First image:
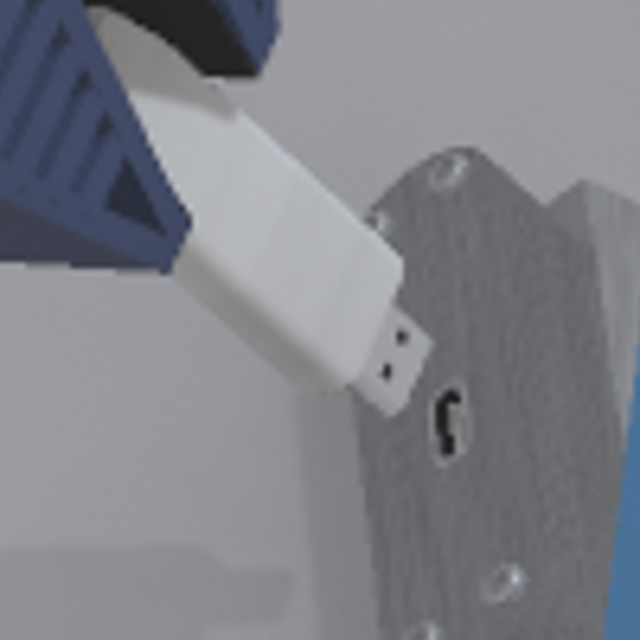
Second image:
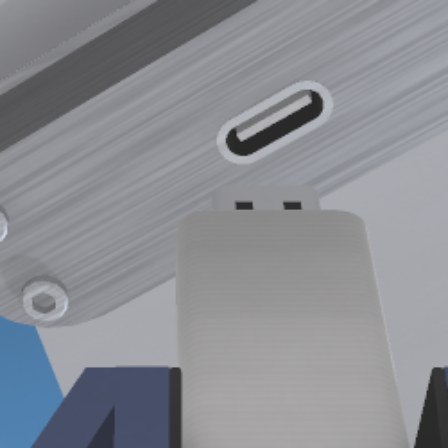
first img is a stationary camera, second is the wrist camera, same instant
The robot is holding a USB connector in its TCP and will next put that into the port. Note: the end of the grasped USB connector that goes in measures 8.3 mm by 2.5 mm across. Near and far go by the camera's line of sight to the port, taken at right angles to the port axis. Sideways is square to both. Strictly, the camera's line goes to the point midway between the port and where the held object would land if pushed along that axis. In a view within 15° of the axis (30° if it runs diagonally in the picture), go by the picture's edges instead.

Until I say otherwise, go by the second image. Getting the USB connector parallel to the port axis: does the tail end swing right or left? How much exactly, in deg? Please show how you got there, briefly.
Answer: Leading end at (265, 197)
20 mm back along its center line: (280, 347)
If it were straight, that would be at (277, 342)
The difference has a component of 2.6 px right
At about 14.79 px/mm, that's 2.6 / 14.79 = 0.2 mm
Its tail end leans asin(0.2 / 20) = 1° that way, so its leading end points left
Answer: 1° left
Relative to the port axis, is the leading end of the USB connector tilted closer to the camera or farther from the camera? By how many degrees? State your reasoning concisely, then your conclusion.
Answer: If it were straight, the USB connector would be seen about 29° from end-on
It's seen about 31° from end-on
Its tail end leans 31 - 29 = 2° farther from the camera, so its leading end points closer to the camera
Answer: 2° closer
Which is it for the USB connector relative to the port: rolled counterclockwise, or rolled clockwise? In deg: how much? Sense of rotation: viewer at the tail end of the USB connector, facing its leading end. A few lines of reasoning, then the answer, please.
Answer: Across its leading end, its midline runs from (212, 197) to (318, 197)
Matched to the port, that would run from (220, 222) to (311, 172)
So it's rolled about 33° clockwise
Answer: 33° clockwise
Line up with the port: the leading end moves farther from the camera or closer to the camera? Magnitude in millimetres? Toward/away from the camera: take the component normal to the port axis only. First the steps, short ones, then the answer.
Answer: The second image: leading end at (265, 197), port at (274, 122)
The first image: leading end at (409, 378), port at (449, 423)
Let g be the gap along the axis, d the offset away from the second image's camera, and s the offset to the right in the second image
s ≈ -1.3 mm
In the second image it looks 5.6 mm out along the axis: 0.45 g + 0.89 d + 0.01 s = 5.6
In the first image it looks 4.9 mm out along the axis: 0.86 g - 0.4 d + 0.33 s = 4.9
Solving: g = 7.4 mm, d = 2.6 mm
Answer: 2.6 mm closer
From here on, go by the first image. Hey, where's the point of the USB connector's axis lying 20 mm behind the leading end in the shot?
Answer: (255, 238)
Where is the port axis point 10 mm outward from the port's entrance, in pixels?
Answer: (371, 356)
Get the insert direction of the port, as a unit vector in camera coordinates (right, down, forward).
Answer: [0.67, 0.55, 0.51]
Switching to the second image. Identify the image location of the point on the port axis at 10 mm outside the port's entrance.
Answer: (280, 183)
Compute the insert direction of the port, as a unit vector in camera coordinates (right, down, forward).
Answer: [0.01, -0.58, 0.82]
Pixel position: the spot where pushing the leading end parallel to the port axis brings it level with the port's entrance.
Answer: (261, 152)
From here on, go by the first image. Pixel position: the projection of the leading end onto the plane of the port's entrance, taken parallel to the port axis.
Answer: (467, 428)
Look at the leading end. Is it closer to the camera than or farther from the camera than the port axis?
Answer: closer
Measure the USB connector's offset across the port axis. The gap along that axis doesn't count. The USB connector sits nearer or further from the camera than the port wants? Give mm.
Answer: Nearer, 2.8 mm.
